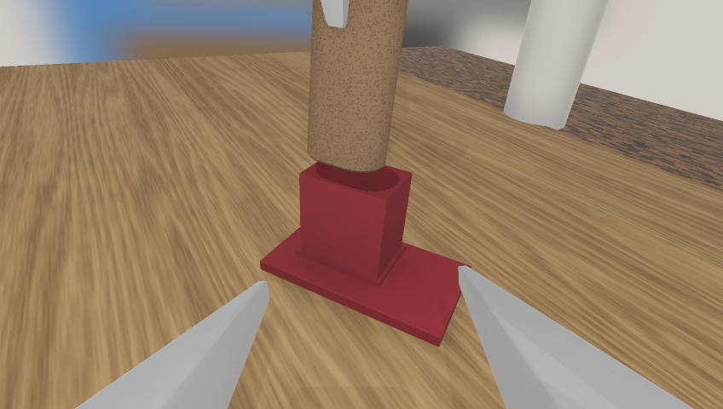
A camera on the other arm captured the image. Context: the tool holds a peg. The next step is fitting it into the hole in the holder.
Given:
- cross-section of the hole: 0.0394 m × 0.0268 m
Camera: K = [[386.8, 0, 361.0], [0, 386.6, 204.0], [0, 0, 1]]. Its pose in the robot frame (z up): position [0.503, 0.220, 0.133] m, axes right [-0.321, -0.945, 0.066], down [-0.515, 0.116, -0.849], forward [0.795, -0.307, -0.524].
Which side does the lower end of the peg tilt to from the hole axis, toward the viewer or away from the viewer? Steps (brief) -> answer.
If it were straight, the peg would be seen about 65° from end-on
It's seen about 69° from end-on
Its upper end leans 69 - 65 = 4° away from the viewer, so its lower end points toward the viewer
Final answer: Toward
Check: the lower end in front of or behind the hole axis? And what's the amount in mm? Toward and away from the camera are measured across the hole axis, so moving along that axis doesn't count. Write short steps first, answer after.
Lower end at [345, 158], hole at [357, 173]
Gap along the axis ≈ 1.9 mm
Pushed straight in, it lands at [345, 162]
Its miss has a component of 10.0 px away from the viewer
Scale that way ≈ 0.94 px/mm
Offset = 10.0 / 0.94 = 10.6 mm
Final answer: 10.6 mm behind
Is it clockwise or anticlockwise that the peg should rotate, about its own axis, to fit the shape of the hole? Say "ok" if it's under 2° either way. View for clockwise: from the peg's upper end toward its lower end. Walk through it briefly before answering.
Across its lower end, its midline runs from [314, 149] to [379, 168]
Matched to the hole, that would run from [314, 149] to [379, 168]
So it's rolled about 0°
Final answer: ok
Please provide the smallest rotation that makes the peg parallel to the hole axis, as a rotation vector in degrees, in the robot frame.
[-3, -3, 0]
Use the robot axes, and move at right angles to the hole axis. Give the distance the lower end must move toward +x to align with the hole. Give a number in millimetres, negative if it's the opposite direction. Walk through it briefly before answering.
Move to the right ≈ 5.7 mm, along [-0.33, -0.95, 0.00]
Move away from the viewer ≈ -10.6 mm, along [0.95, -0.33, 0.00]
x: 5.7 × -0.33 + -10.6 × 0.95 = -12.0 mm
Final answer: -12.0
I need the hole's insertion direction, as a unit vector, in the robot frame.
[0.00, 0.00, -1.00]
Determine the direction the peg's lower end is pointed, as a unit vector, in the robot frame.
[-0.05, 0.05, -1.00]
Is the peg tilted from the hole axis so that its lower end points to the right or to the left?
Left
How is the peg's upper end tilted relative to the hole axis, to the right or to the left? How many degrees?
2° right
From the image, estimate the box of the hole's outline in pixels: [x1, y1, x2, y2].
[316, 157, 398, 191]
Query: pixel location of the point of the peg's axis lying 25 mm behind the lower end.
[350, 107]
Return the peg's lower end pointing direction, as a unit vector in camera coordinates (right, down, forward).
[-0.10, 0.88, 0.47]
